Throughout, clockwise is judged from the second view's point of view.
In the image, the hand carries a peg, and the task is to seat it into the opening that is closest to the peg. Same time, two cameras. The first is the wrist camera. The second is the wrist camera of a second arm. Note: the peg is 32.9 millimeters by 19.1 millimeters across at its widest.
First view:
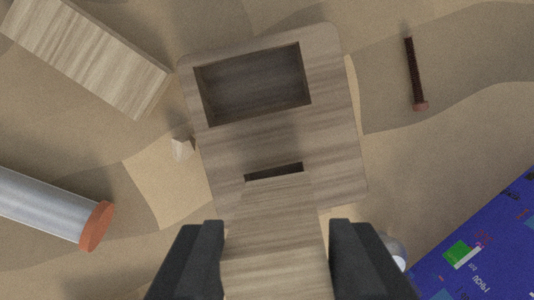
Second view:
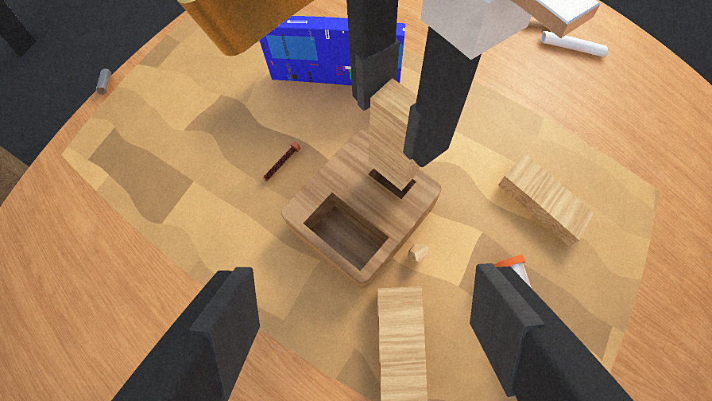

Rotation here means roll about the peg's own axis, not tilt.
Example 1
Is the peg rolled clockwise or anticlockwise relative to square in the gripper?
Anticlockwise
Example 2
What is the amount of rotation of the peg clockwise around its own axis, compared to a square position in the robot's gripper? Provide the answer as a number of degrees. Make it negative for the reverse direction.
-10
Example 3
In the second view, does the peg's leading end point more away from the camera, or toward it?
Away
